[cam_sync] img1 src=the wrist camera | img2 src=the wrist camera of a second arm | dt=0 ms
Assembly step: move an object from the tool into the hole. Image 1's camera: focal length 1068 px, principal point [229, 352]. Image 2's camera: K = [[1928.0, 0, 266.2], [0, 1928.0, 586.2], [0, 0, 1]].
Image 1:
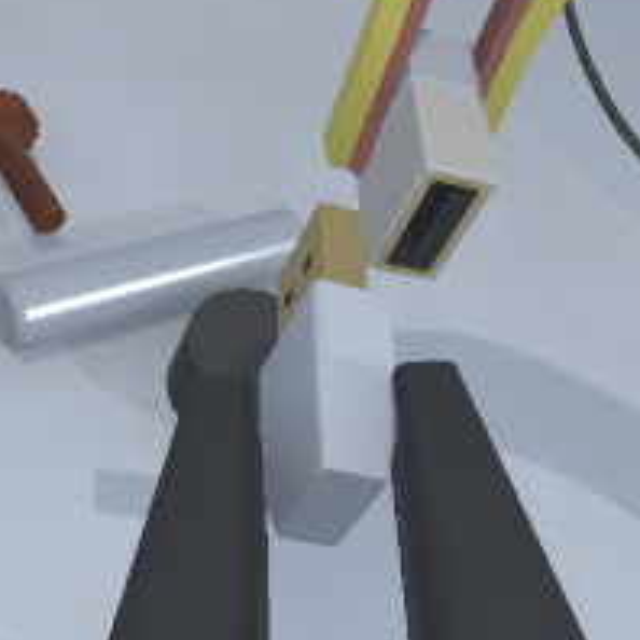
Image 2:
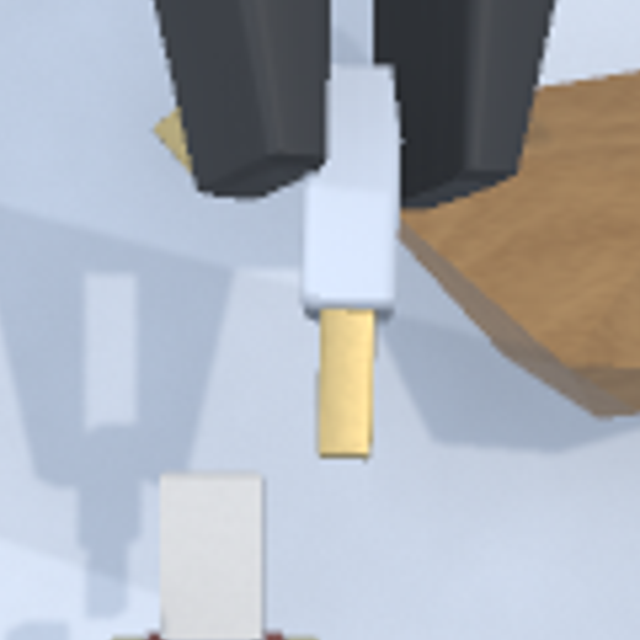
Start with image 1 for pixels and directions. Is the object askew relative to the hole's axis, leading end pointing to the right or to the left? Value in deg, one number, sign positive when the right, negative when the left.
1

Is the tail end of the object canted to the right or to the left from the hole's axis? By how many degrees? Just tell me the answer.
Left, 1°

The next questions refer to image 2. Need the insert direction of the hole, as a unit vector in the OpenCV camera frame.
[0.00, 1.00, 0.02]

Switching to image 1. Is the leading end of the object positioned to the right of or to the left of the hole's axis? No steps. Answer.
Left

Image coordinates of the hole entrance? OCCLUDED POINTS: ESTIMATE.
[430, 228]

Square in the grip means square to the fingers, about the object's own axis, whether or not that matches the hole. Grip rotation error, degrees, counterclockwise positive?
-25°

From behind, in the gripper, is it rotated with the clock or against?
with

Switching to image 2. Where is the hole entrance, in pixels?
[213, 475]

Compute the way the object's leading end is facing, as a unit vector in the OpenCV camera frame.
[-0.03, 1.00, 0.05]

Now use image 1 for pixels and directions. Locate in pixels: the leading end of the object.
[317, 245]

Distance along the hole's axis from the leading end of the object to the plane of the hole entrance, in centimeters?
0.2 cm

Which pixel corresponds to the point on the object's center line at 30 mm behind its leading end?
[329, 496]

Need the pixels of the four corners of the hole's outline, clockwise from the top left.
[433, 179], [480, 190], [427, 272], [384, 263]

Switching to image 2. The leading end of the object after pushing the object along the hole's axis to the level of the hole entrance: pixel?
[344, 477]

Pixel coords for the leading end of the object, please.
[344, 458]

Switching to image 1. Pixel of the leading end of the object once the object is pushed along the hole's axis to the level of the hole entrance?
[317, 234]

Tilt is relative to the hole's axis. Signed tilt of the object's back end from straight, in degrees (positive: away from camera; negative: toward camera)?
-2°

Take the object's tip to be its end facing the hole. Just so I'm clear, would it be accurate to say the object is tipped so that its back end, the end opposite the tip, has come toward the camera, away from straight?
Yes

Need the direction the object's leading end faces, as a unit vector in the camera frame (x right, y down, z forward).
[0.02, -0.77, 0.64]

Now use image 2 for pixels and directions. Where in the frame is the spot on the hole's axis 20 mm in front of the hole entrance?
[213, 230]

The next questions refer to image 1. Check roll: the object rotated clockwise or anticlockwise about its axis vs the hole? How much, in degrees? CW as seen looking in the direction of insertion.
Clockwise, 3°
